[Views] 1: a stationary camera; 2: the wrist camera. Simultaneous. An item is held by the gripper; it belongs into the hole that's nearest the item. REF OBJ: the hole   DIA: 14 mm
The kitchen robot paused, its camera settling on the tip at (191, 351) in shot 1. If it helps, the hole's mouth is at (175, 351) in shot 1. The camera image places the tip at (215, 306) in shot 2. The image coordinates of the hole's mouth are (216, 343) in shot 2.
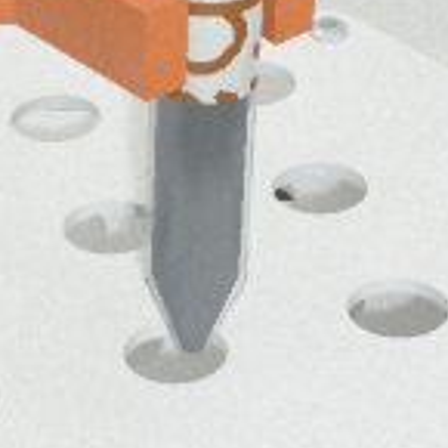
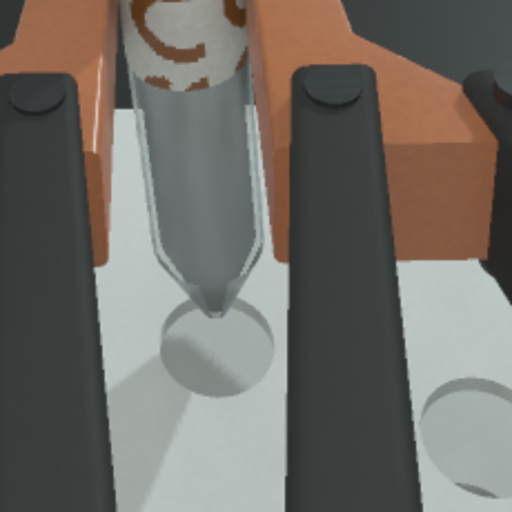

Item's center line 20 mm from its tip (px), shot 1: (197, 223)
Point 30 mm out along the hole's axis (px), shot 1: (170, 161)
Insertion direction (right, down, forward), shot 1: [0.04, 0.81, 0.59]
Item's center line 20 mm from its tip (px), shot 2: (202, 189)
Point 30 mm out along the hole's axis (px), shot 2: (211, 164)
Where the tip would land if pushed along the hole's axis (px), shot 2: (215, 318)
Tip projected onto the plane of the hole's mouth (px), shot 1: (191, 364)

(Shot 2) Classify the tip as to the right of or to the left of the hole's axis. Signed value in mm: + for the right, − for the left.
0.0

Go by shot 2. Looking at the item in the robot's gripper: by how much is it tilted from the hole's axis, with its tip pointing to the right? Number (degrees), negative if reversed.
3

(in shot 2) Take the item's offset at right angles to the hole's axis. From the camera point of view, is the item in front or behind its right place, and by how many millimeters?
Behind, 3.5 mm

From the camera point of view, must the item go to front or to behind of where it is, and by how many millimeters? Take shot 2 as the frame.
To front, 3.5 mm

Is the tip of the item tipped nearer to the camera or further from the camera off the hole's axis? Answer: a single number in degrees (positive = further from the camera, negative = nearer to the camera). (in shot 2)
-1

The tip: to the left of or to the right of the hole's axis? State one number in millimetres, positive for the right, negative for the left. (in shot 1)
2.1

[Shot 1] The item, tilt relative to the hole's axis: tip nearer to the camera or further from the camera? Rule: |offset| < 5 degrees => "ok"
ok
